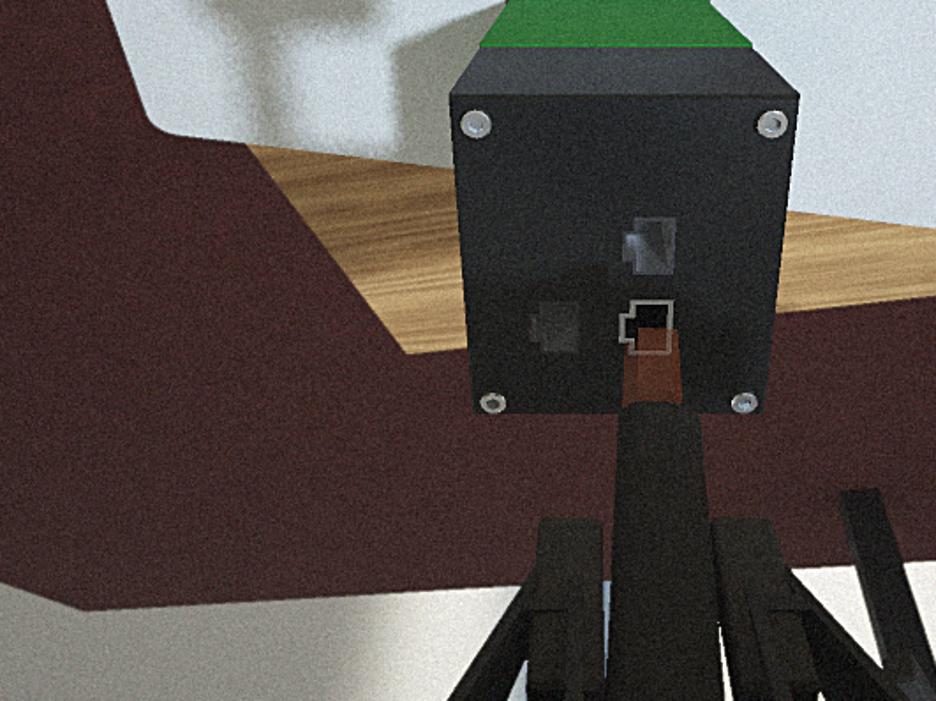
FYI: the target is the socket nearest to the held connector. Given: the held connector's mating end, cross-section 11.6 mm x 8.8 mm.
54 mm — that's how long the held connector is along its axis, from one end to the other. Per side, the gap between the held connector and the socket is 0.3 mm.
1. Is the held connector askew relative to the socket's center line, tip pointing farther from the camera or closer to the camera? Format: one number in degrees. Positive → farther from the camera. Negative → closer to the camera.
-4
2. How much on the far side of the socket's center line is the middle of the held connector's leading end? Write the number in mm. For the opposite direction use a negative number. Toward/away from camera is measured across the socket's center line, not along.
+4.2
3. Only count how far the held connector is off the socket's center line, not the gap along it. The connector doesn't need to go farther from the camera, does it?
No, it doesn't.
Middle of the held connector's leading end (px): (656, 352)
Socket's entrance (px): (653, 246)
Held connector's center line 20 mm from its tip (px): (658, 463)
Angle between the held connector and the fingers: 7°
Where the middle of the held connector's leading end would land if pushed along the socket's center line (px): (643, 264)
